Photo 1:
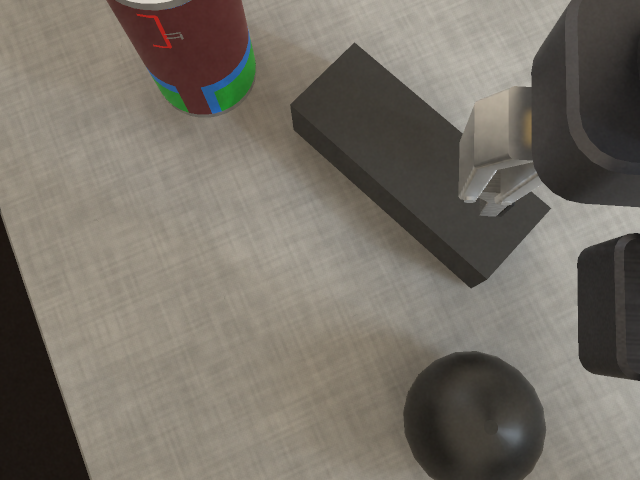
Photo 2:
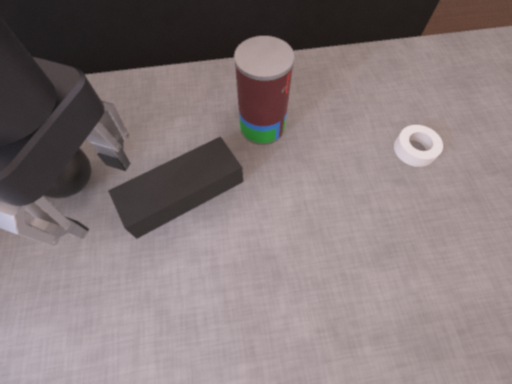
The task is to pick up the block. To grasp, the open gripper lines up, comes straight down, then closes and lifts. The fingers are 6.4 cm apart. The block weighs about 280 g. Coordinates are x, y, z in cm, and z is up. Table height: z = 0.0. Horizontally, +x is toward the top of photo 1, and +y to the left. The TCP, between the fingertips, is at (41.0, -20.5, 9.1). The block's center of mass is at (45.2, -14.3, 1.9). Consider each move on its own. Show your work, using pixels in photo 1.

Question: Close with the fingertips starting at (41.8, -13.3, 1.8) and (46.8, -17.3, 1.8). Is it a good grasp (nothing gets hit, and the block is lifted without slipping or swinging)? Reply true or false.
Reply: Open fingertips: (397, 220) and (461, 141)
Their height above the table: 1.8 cm
Way in: clear.
The fingers overlap it by 1.9 cm from their tips.
Width at the pads: 5.6 cm
Once gripped, the pads press on it about 5° from head-on.
Weight: about 280 g
Center of mass: (413, 166), 1.3 cm horizontally from the middle of where it's gripped
The pads can hold that.
Answer: true

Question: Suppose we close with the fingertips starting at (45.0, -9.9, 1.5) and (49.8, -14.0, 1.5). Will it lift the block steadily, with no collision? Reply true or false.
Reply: Open fingertips: (338, 171) and (405, 97)
Their height above the table: 1.5 cm
Way in: clear.
The fingers overlap it by 2.2 cm from their tips.
Width at the pads: 5.6 cm
Once gripped, the pads press on it head-on.
Weight: about 280 g
Center of mass: (413, 166), 3.3 cm horizontally from the middle of where it's gripped
The pads can hold that.
Answer: true
